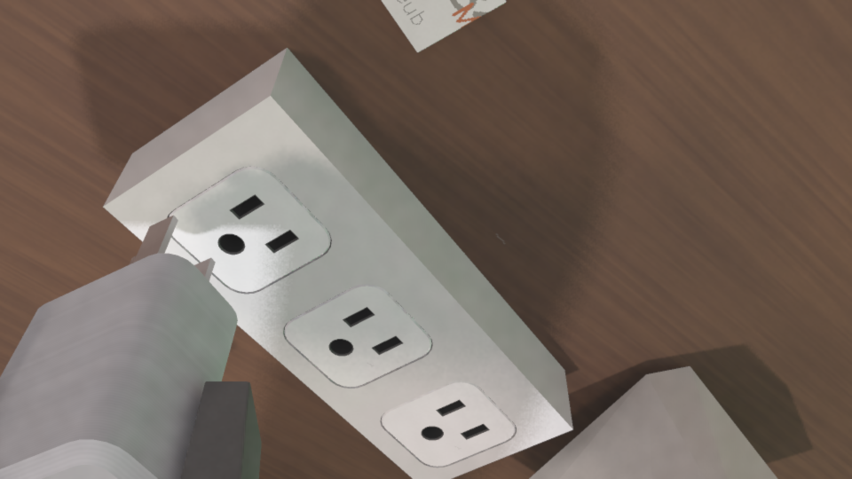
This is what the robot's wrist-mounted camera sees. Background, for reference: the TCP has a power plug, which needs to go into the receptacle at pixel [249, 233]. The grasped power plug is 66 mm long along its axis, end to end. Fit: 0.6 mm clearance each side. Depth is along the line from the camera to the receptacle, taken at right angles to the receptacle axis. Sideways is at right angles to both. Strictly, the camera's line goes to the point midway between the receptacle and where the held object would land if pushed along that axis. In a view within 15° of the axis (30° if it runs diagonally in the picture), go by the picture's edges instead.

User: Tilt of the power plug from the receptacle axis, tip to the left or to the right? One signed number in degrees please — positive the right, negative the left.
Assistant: 0
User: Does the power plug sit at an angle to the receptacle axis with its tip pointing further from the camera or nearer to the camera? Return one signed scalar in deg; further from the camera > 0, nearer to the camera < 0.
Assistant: +1
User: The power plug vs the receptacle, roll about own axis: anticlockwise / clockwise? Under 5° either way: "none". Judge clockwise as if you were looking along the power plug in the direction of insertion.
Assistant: clockwise
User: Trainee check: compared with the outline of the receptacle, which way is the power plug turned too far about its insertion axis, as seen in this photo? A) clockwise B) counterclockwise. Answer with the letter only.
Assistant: A
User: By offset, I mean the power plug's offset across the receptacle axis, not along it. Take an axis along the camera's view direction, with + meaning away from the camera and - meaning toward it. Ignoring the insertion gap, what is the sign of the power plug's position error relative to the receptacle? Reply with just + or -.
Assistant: -
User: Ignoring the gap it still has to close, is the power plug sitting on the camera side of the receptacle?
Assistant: Yes
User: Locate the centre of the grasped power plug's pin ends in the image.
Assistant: (164, 252)
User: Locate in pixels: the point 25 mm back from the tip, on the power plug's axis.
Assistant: (130, 334)
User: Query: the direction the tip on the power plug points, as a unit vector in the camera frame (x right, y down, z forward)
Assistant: [0.01, -0.60, 0.80]
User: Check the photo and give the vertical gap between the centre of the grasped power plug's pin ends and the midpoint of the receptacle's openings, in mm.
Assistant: 24.1 mm
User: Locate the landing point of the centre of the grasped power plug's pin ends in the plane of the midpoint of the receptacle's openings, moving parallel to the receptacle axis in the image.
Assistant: (191, 187)
